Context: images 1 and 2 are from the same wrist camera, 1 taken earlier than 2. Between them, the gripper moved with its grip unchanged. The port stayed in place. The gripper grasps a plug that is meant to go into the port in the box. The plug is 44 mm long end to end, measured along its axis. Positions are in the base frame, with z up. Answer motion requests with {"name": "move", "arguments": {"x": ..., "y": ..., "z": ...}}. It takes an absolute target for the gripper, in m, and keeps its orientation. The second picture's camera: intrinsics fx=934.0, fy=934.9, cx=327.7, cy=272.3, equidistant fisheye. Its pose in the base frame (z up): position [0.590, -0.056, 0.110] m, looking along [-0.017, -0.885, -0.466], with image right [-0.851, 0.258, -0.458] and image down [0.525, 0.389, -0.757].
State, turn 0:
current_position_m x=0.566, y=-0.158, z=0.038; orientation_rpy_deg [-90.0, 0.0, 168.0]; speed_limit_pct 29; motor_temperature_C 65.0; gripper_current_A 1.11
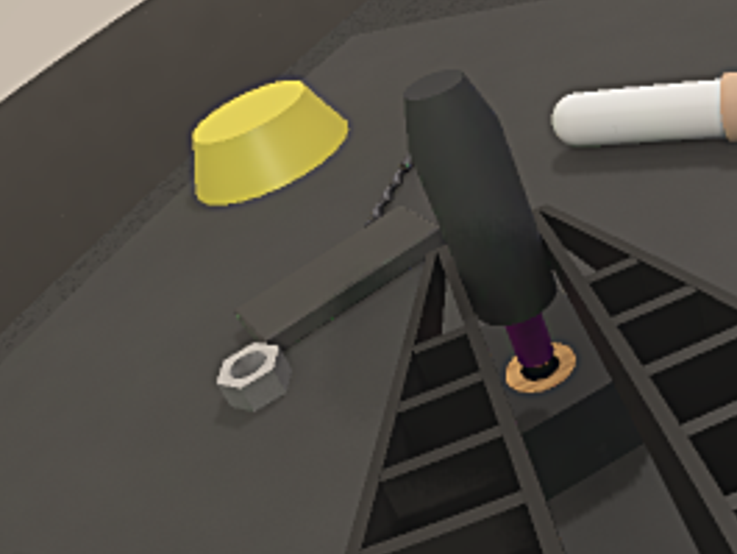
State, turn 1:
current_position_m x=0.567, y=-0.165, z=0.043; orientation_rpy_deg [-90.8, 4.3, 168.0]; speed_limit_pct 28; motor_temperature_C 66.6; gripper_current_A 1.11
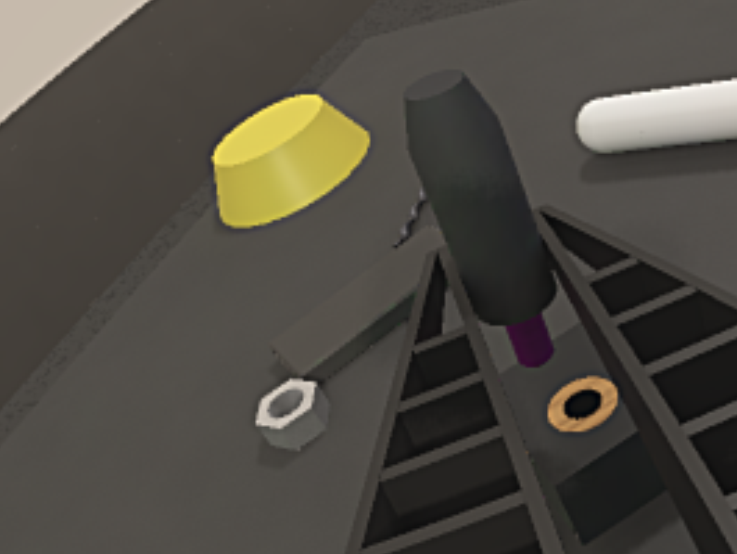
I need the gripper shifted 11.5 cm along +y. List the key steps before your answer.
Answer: Now at x=0.567, y=-0.165, z=0.043
Move by x=0.000, y=0.115, z=0.000
x: 0.567 + 0.000 = 0.567
y: -0.165 + 0.115 = -0.050
z: 0.043 + 0.000 = 0.043
So: {"name": "move", "arguments": {"x": 0.567, "y": -0.050, "z": 0.043}}
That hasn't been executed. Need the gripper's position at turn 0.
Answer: x=0.566, y=-0.158, z=0.038
